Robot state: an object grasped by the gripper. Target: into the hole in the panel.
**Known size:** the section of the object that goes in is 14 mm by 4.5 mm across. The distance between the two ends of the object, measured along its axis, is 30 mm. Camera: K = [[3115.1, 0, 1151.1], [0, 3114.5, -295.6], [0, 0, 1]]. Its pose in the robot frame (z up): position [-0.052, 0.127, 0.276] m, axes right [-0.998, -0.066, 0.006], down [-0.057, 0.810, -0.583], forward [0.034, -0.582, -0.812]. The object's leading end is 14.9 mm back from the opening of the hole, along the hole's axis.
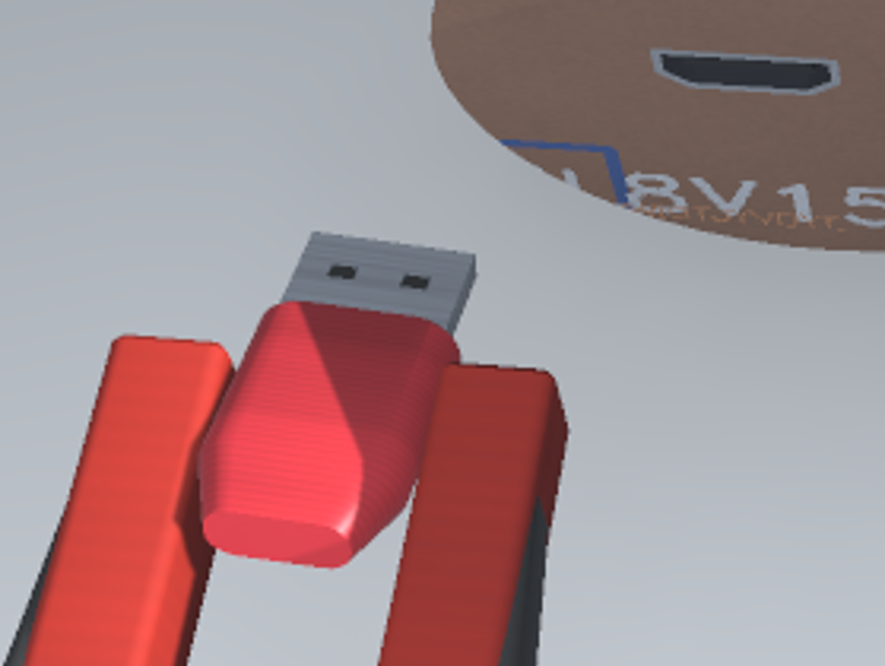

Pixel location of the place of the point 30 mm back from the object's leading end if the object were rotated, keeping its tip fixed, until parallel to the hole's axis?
(317, 605)
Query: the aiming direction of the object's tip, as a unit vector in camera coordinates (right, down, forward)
[0.11, -0.57, 0.81]
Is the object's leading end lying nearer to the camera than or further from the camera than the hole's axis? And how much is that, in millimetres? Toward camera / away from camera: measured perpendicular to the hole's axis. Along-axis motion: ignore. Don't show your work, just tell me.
further, 16 mm
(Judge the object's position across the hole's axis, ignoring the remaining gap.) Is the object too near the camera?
No
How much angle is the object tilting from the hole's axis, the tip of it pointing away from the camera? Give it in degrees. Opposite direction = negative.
+17.8
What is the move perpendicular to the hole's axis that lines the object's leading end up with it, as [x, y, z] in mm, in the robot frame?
[-28.7, 0.0, 9.2]
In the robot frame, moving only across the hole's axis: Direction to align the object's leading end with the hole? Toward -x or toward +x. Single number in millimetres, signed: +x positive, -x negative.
-29
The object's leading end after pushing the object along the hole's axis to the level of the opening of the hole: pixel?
(431, 104)
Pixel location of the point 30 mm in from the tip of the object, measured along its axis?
(277, 539)
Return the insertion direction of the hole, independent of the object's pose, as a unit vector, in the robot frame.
[0.00, -1.00, 0.00]
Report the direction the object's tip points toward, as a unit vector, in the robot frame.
[-0.05, -0.95, -0.32]
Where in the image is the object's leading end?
(396, 259)
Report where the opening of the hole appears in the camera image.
(747, 72)
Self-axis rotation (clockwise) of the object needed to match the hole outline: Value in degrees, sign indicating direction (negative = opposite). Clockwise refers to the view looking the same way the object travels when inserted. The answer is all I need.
-2.6
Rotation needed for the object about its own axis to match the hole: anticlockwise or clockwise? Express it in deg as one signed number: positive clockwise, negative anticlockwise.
-2.6
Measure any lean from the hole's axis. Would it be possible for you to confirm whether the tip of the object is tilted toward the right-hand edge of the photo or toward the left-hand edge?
It is tilted toward the right-hand edge.
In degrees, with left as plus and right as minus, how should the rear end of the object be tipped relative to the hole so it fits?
-6.9°
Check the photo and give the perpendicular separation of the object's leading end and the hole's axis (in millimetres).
30 mm
